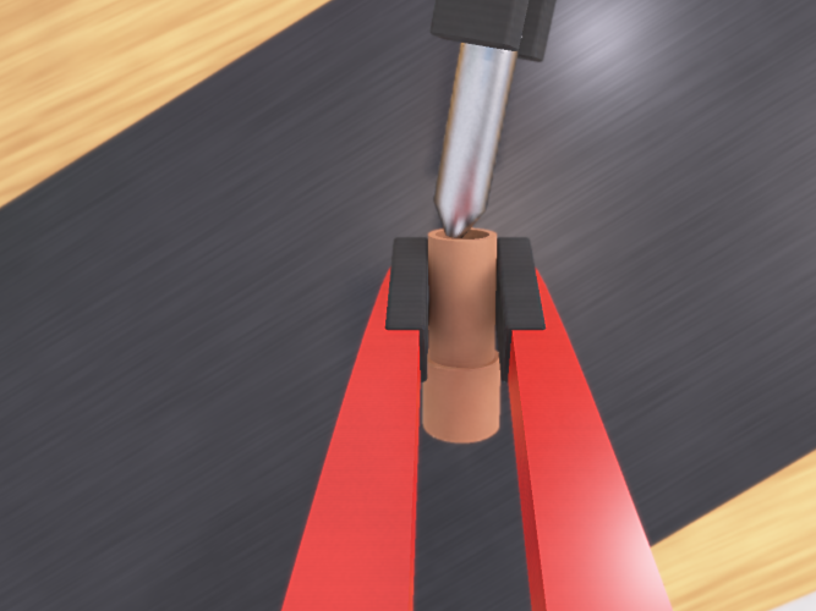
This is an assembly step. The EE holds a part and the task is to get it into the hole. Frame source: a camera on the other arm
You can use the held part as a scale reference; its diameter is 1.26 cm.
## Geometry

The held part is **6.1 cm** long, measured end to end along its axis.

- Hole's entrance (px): (462, 234)
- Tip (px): (453, 236)
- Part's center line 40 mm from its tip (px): (487, 58)
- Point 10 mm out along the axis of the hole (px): (462, 192)
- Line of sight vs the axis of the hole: 79 degrees
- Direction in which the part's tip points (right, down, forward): [-0.18, 0.96, 0.23]
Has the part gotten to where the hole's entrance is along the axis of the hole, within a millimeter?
Yes
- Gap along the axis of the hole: 0.5 mm
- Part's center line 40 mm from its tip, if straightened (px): (454, 55)
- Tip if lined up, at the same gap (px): (462, 232)
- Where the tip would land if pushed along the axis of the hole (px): (453, 238)
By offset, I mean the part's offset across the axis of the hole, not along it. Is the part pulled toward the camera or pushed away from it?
pulled
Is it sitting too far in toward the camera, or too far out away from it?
Too far in toward the camera
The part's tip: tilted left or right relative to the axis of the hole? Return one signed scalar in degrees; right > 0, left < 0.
-10
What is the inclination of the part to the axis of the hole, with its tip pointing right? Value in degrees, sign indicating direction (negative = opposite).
-10
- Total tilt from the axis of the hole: 10 degrees
